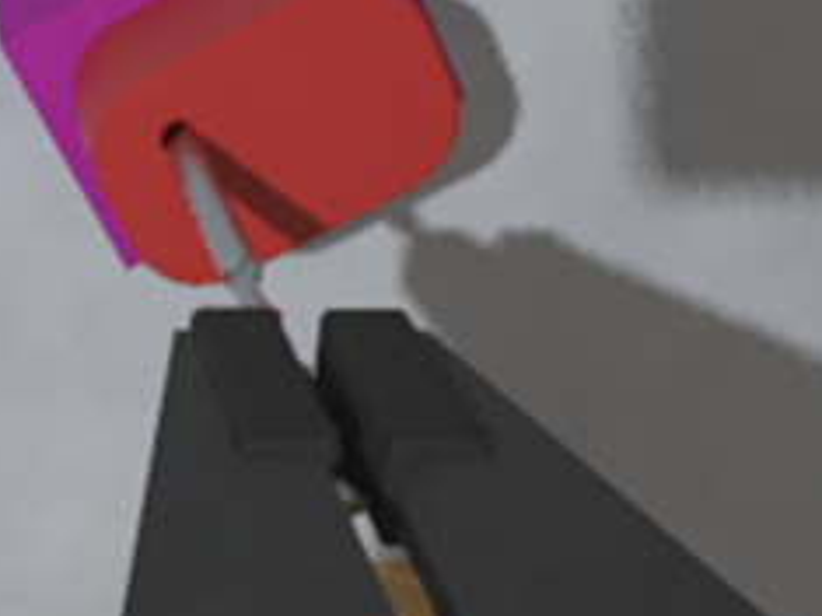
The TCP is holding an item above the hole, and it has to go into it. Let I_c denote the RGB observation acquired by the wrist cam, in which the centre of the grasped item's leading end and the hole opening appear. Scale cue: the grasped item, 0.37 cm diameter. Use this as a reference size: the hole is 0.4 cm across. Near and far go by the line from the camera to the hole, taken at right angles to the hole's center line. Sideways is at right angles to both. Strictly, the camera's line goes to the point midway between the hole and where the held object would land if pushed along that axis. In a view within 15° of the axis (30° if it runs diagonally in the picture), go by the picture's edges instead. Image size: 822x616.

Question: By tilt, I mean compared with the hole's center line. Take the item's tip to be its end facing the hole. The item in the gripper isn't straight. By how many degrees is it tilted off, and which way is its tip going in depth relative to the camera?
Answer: 5°, tip toward the camera
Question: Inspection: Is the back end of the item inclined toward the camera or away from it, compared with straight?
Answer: The back end is inclined 5° away from the camera.
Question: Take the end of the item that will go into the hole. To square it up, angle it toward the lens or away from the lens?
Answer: Away from the lens
